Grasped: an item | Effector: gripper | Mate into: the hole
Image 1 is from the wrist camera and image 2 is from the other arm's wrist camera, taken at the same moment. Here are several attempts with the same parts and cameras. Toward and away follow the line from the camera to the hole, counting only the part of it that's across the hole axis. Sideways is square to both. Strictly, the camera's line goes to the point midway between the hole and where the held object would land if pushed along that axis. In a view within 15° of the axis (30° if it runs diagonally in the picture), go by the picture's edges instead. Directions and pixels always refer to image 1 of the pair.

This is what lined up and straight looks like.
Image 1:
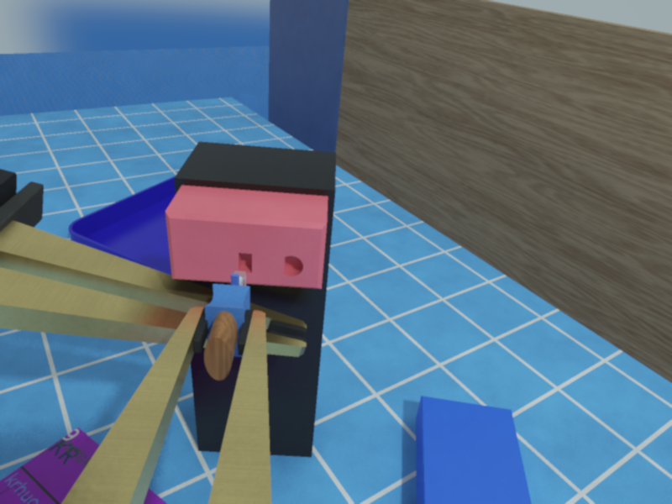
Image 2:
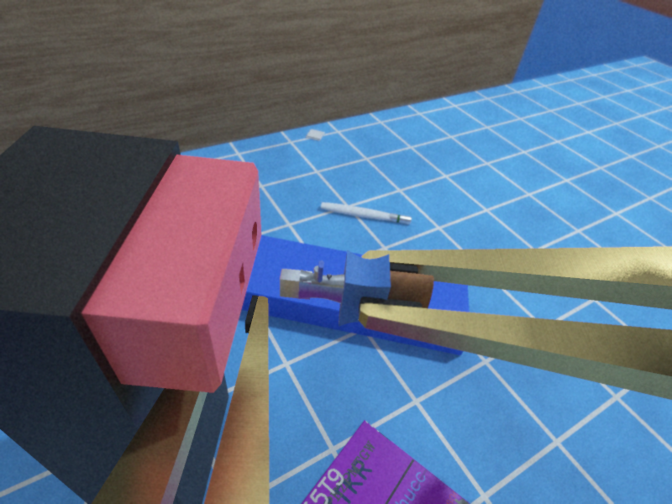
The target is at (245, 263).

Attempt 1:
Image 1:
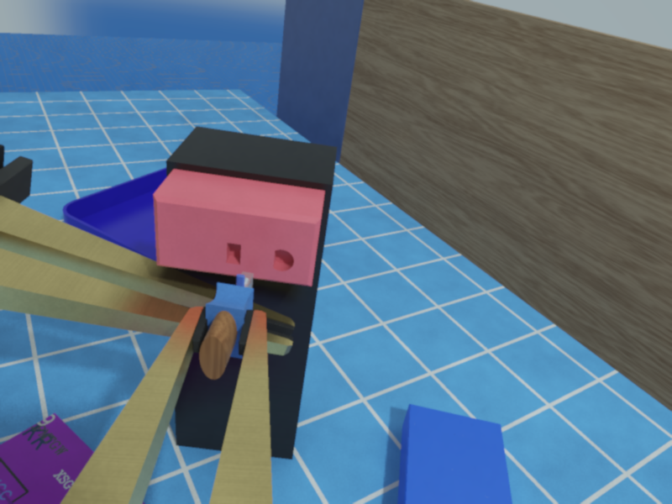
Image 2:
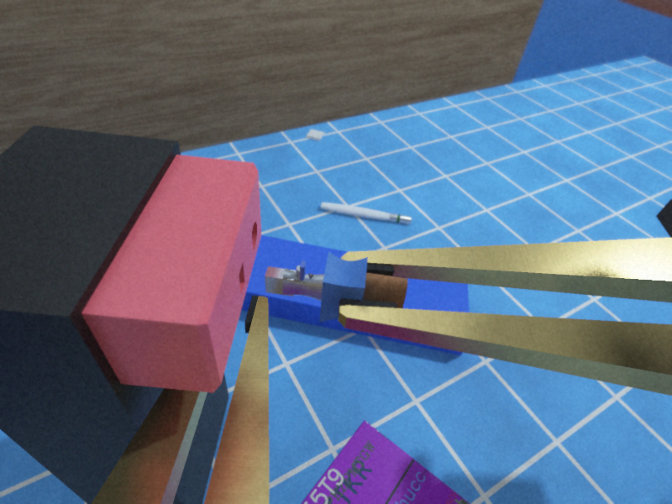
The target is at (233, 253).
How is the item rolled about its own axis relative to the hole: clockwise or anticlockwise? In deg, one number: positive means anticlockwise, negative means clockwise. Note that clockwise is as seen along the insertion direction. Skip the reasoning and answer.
1
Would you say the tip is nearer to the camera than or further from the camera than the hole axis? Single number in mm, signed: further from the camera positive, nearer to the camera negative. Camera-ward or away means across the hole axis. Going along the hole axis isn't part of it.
5

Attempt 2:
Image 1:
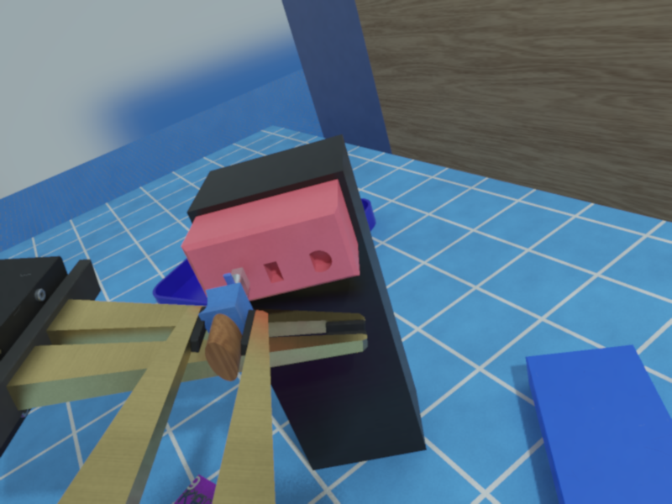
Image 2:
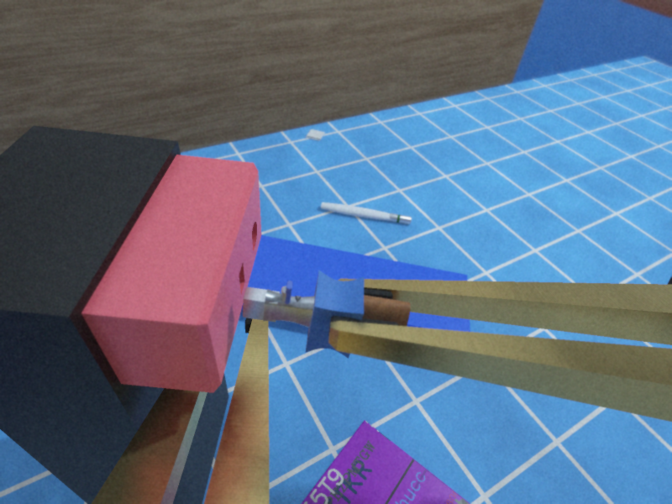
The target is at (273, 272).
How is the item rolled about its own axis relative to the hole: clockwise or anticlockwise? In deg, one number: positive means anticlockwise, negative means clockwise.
-2

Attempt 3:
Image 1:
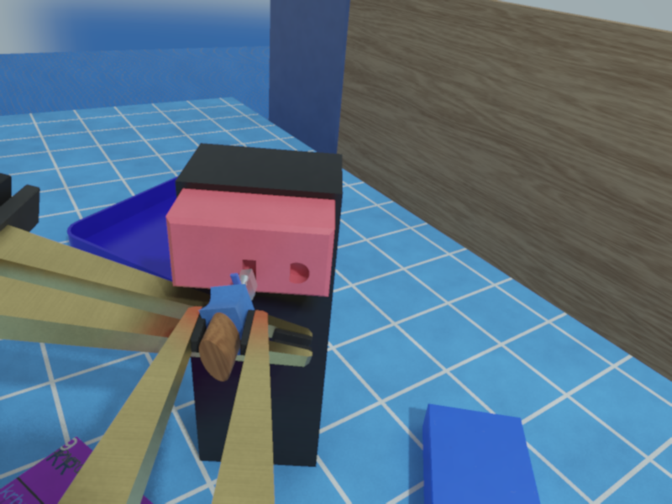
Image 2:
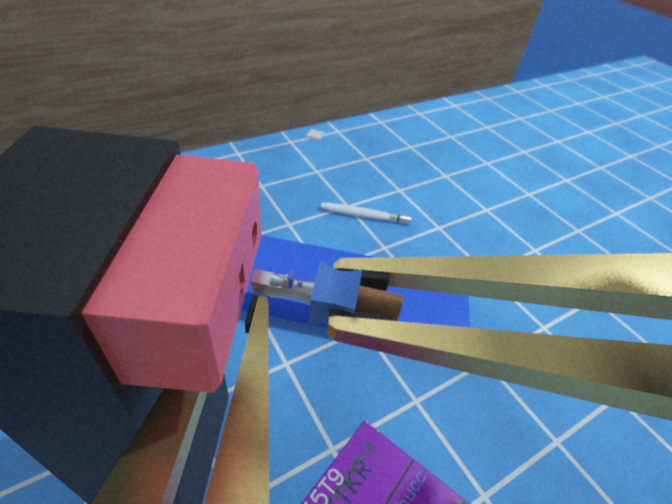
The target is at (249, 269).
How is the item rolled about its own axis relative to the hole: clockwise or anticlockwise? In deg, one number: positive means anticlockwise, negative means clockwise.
16
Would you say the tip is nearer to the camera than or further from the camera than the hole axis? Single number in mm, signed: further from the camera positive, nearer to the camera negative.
1

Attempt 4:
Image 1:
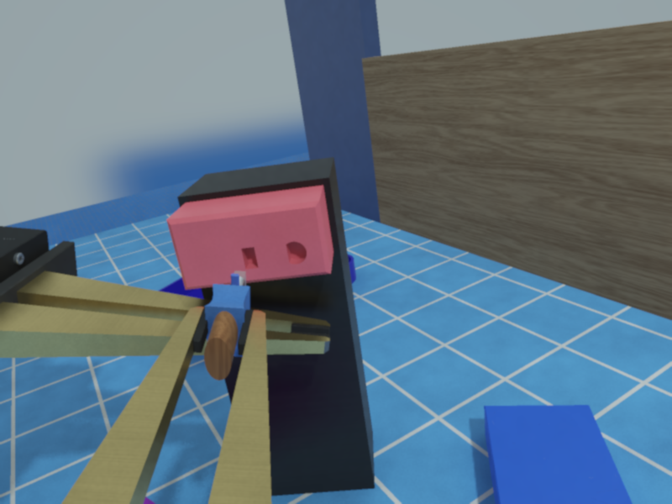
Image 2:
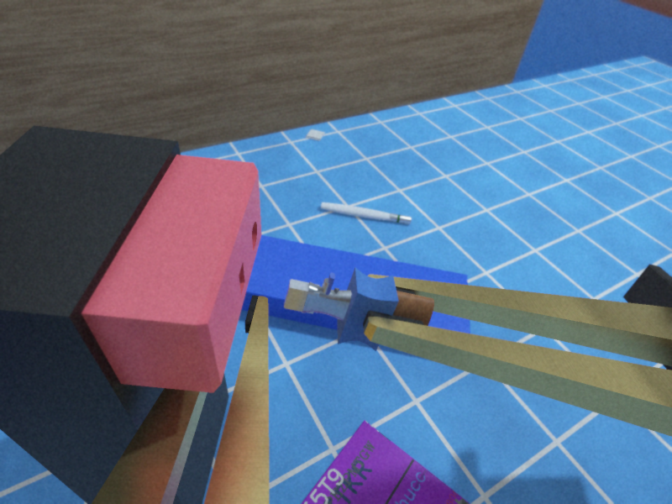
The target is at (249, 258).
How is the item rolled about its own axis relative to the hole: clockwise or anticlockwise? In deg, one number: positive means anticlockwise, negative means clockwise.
-13
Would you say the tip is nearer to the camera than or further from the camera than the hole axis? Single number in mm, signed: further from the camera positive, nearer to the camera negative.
3
